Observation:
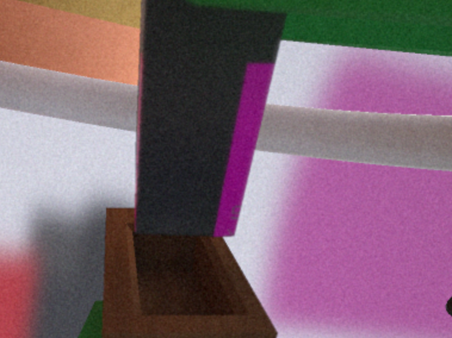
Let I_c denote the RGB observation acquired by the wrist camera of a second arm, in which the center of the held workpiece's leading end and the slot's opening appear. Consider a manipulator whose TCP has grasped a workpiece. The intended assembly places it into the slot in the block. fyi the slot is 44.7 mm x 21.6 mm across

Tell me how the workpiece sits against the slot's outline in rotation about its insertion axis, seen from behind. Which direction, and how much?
Clockwise, 3 degrees

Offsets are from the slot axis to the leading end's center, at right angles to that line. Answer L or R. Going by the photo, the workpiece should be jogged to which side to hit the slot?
R

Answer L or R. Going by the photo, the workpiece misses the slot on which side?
L

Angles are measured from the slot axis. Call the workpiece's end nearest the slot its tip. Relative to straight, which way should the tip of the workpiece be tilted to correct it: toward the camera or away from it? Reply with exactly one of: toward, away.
toward
